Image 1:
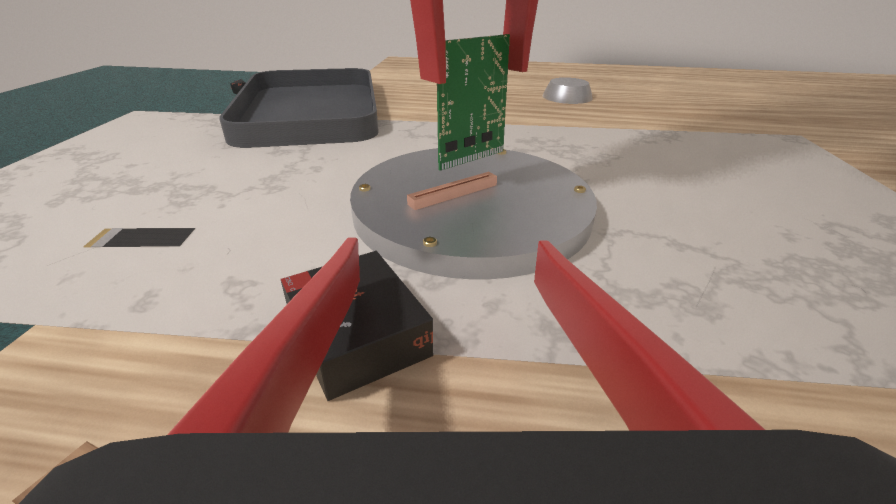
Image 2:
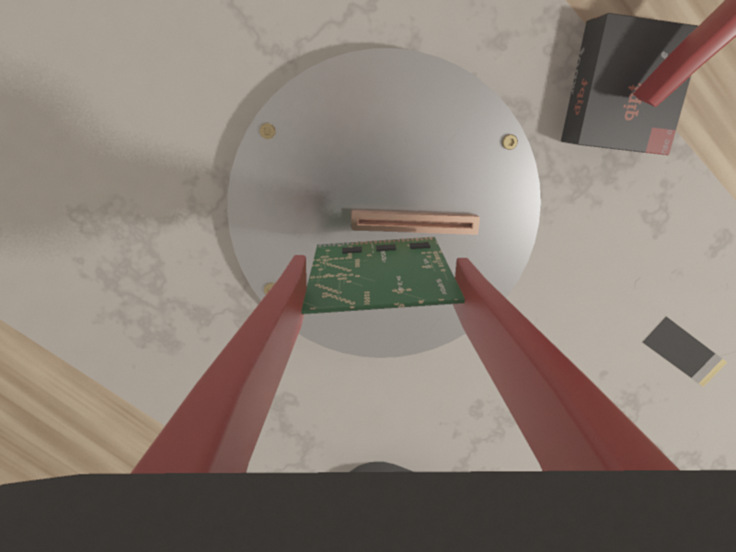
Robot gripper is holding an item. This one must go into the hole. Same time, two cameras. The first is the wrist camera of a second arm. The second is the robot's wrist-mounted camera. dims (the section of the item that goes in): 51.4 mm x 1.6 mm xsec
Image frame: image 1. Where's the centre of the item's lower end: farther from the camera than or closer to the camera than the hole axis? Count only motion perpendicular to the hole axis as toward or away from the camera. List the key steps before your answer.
Image 1: leading end at (472, 160), hole at (453, 185)
Image 2: leading end at (376, 242), hole at (415, 223)
Let g be the gap along the axis, d the offset away from image 1's camera, and s the offset to the right in image 1
s ≈ 10.5 mm
In image 1 it looks 14.7 mm out along the axis: 0.9 g + 0.43 d - 0.01 s = 14.7
In image 2 it looks -18.9 mm across the axis (right is positive): -0.94 d - 0.35 s = -18.9
Solving: g = 8.7 mm, d = 16.2 mm
=> farther
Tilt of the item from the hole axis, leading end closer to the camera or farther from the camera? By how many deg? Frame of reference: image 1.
closer, 3 deg
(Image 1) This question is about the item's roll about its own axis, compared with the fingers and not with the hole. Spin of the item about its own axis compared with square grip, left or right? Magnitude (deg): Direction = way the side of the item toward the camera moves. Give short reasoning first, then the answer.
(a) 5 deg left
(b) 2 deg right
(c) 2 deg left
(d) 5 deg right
Across its leading end, its midline runs from (440, 170) to (501, 151)
Square in the fingers, that would run from (437, 169) to (504, 152)
So it's rolled about 5° right
=> d
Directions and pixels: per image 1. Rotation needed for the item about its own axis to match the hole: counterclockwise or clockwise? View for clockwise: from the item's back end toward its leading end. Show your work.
Across its leading end, its midline runs from (440, 170) to (501, 151)
Matched to the hole, that would run from (437, 169) to (504, 152)
So it's rolled about 6° counterclockwise
=> clockwise
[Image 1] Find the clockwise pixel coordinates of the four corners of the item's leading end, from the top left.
(439, 169), (500, 151), (502, 151), (441, 170)
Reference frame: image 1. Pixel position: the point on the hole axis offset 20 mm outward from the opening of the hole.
(454, 152)
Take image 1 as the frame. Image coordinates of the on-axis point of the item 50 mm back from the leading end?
(474, 71)
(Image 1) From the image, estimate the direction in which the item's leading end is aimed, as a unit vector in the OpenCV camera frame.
[0.01, 0.86, 0.51]
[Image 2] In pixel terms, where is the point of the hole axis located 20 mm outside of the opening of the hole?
(421, 234)
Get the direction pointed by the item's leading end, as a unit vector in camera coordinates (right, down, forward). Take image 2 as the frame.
[-0.04, -0.36, 0.93]
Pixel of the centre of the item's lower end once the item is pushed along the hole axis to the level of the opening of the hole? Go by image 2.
(375, 237)
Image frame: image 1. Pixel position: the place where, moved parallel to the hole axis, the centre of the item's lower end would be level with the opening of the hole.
(471, 174)
